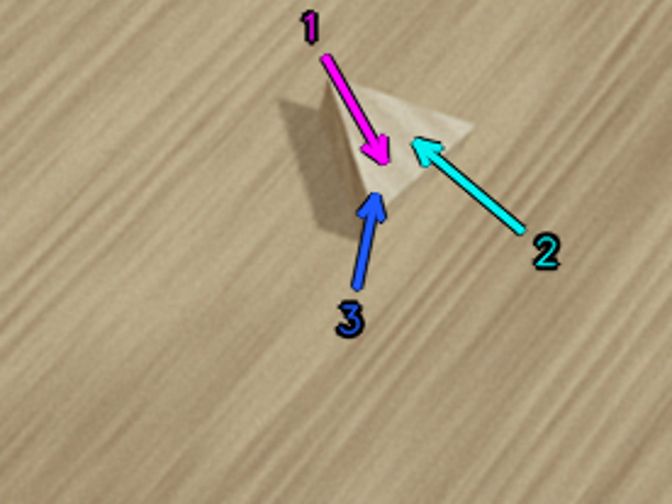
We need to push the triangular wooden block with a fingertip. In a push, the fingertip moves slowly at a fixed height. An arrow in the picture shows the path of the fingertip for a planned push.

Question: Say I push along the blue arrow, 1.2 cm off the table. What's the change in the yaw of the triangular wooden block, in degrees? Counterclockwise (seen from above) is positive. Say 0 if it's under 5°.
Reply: 0
